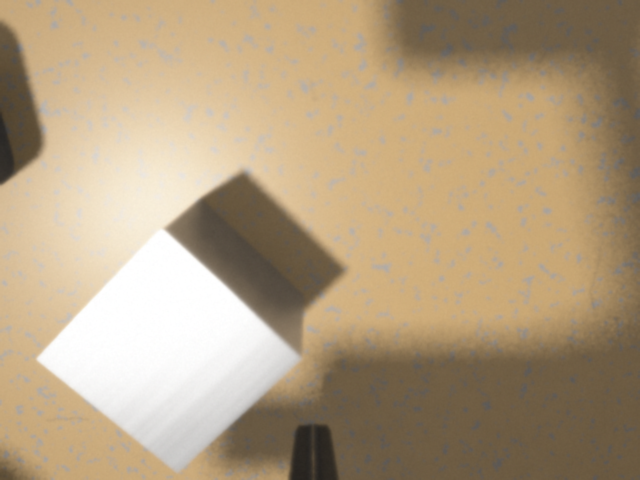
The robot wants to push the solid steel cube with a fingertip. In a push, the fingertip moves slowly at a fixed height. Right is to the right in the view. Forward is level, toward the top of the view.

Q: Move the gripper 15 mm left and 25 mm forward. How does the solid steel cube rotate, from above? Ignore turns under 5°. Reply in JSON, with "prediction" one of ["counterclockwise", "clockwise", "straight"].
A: {"prediction": "counterclockwise"}

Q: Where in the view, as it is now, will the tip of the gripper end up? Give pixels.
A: (228, 310)

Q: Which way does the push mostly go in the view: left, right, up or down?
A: up

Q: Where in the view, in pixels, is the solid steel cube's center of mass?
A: (190, 322)

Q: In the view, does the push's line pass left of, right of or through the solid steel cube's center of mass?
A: Right of it
